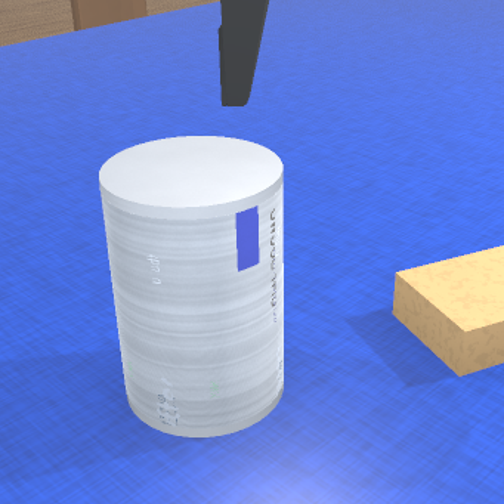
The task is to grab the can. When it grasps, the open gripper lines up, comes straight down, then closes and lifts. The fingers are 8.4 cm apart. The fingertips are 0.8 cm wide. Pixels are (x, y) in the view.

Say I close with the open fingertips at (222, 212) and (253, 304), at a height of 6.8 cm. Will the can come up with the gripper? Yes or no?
Yes
